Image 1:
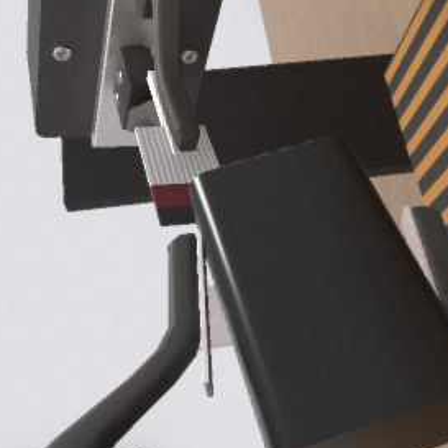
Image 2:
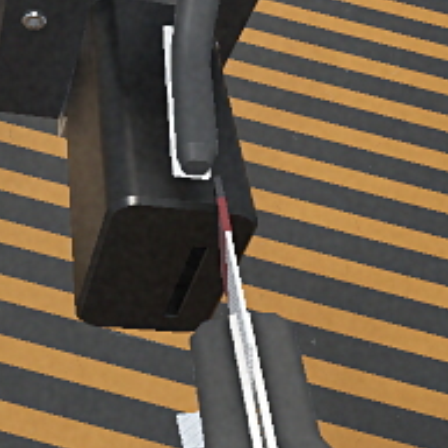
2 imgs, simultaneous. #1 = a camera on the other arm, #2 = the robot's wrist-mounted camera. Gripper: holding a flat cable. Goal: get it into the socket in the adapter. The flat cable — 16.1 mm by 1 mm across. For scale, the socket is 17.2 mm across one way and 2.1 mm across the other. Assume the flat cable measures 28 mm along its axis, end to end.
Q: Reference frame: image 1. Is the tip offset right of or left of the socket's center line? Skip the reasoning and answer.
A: Left
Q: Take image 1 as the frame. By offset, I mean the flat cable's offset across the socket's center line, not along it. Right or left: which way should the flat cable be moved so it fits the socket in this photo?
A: right
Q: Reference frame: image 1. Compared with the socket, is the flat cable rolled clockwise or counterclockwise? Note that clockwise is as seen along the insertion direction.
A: Counterclockwise
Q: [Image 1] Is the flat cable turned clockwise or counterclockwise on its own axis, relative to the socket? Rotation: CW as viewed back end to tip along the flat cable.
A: Counterclockwise
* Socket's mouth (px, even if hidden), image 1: (280, 199)
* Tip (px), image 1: (200, 222)
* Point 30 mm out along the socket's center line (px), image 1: (237, 102)
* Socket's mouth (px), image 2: (185, 283)
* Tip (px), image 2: (218, 215)
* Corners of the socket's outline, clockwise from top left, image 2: (194, 248), (207, 249), (176, 316), (164, 315)
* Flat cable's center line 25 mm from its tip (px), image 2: (247, 362)
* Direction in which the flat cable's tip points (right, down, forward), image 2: [-0.09, -0.74, 0.66]
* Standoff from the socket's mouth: 0.4 mm
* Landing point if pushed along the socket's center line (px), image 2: (218, 213)
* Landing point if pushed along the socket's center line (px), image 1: (200, 223)
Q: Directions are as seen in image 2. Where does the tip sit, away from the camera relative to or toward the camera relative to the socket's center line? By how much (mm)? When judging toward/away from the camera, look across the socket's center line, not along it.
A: Toward, 15.2 mm
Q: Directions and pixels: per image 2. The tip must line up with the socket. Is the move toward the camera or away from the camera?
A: Away
